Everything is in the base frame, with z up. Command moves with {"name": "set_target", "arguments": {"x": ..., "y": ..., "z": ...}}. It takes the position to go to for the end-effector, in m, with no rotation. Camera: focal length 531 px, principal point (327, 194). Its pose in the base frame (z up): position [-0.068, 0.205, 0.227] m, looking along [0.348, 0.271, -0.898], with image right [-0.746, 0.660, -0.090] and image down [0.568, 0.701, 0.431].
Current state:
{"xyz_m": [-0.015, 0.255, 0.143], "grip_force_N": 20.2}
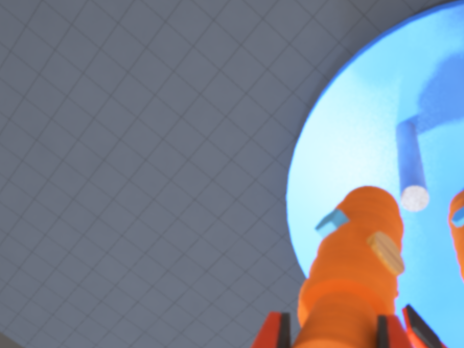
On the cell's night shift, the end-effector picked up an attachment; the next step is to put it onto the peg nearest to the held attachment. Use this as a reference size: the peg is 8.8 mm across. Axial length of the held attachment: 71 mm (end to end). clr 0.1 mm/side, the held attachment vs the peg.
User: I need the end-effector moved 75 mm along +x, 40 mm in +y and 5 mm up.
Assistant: {"name": "set_target", "arguments": {"x": 0.060, "y": 0.295, "z": 0.148}}

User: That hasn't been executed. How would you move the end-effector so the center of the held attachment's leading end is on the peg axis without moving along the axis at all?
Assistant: {"name": "set_target", "arguments": {"x": -0.027, "y": 0.262, "z": 0.143}}
